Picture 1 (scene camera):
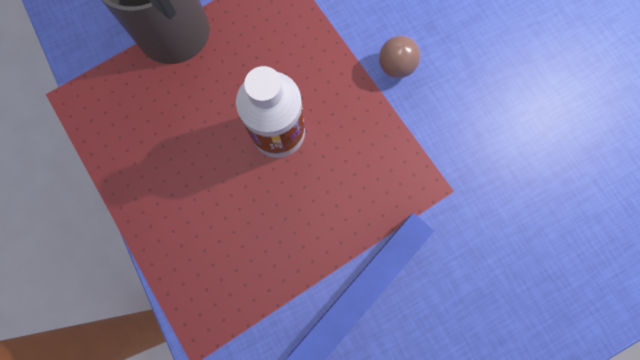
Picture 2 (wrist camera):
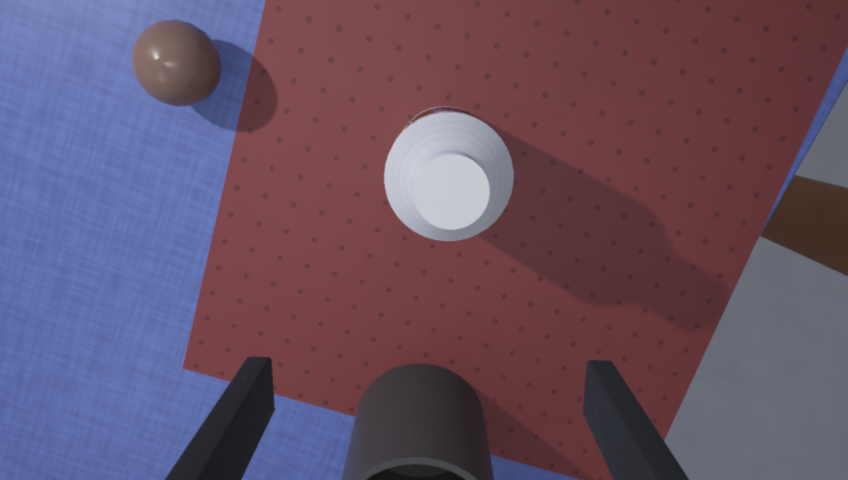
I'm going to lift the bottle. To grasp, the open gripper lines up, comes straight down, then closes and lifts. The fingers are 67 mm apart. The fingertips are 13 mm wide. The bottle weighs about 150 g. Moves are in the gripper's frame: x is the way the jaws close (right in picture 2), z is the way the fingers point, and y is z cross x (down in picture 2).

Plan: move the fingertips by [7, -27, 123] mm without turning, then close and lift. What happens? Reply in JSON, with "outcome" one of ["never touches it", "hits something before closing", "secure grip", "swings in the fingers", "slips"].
{"outcome": "secure grip"}

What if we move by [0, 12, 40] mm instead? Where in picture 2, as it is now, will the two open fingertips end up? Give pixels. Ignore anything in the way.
[312, 353] and [545, 355]

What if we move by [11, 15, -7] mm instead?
[321, 462] and [635, 465]

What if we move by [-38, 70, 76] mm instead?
[234, 452] and [414, 454]

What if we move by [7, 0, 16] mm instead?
[321, 350] and [596, 352]

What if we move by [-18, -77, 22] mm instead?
[196, 15] and [499, 16]

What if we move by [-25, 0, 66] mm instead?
[247, 284] and [454, 285]

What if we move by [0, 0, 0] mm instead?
[274, 381] and [583, 384]
